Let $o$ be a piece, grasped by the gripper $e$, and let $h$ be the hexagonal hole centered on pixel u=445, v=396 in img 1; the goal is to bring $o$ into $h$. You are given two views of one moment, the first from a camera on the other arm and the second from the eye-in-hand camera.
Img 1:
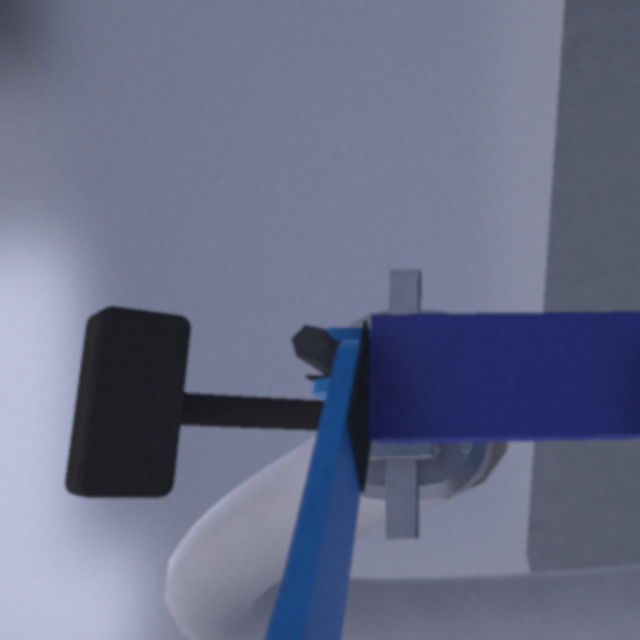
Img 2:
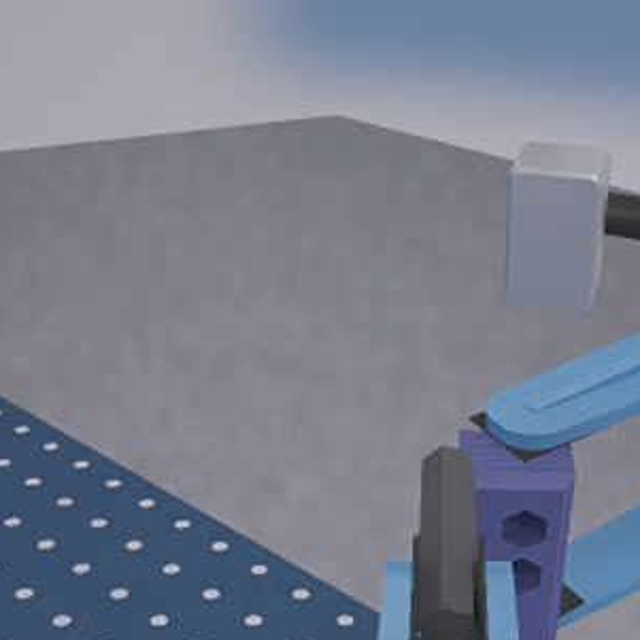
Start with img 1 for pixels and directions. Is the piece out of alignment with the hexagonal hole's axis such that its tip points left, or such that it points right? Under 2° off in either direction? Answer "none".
none
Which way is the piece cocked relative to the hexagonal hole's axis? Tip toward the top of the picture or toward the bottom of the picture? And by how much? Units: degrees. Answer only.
0°
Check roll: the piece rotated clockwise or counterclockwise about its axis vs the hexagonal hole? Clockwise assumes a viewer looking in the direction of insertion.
Counterclockwise
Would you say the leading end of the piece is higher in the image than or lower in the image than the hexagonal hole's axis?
Higher
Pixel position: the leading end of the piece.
(309, 342)
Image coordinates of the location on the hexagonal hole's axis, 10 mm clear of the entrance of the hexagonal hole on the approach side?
(448, 401)
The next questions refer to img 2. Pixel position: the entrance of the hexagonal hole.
(524, 529)
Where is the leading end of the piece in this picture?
(448, 467)
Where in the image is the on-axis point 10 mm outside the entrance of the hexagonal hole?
(527, 565)
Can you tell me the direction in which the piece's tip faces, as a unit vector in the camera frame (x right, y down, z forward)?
[-0.03, -0.62, 0.79]
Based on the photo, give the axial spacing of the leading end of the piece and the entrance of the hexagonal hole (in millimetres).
23.4 mm
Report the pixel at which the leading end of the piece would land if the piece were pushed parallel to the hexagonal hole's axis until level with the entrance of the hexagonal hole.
(448, 385)
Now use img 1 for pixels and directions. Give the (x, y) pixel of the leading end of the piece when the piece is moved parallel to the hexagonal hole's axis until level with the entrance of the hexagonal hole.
(281, 320)
